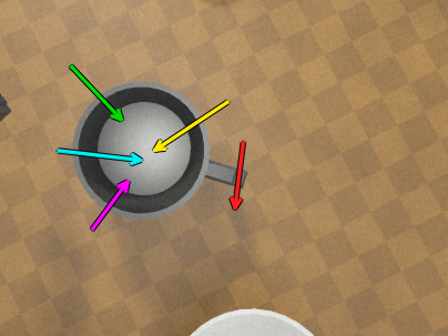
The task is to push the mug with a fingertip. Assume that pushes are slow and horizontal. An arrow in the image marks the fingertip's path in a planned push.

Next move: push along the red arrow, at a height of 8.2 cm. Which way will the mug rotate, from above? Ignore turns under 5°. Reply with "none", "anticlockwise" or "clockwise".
clockwise
